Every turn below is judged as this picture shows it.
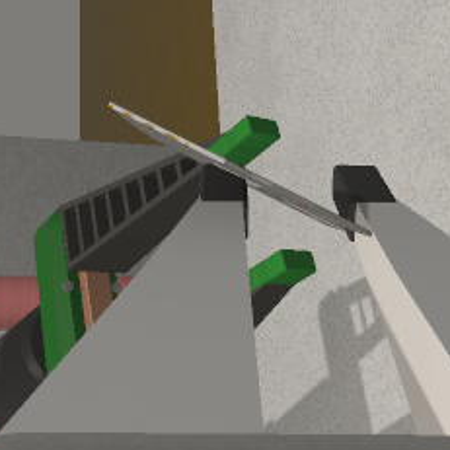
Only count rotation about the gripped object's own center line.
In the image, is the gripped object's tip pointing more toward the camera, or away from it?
Away

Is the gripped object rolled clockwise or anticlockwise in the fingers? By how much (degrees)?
26.0° clockwise

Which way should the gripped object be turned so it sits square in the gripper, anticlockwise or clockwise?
Anticlockwise
